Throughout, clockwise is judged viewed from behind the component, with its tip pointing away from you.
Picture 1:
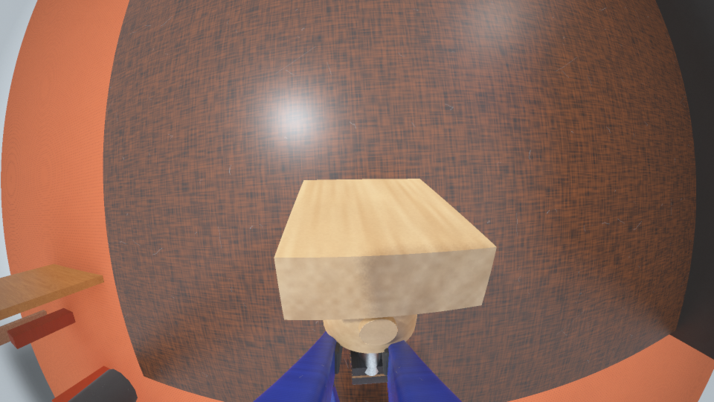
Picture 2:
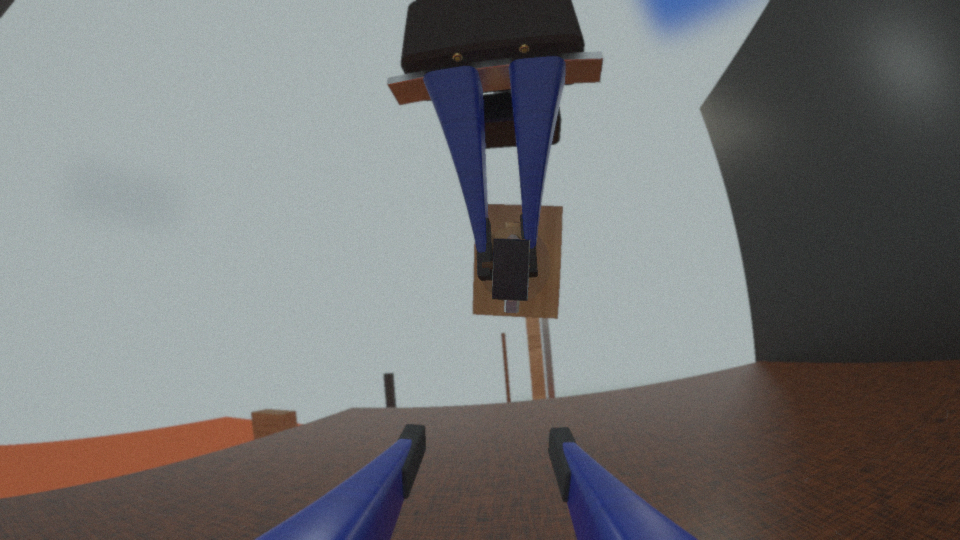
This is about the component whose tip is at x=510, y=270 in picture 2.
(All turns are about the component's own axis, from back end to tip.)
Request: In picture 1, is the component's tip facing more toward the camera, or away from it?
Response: Away
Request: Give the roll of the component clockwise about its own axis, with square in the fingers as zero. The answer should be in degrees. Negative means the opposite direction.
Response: -6
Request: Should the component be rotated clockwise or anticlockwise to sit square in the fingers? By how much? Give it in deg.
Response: Clockwise, 6°
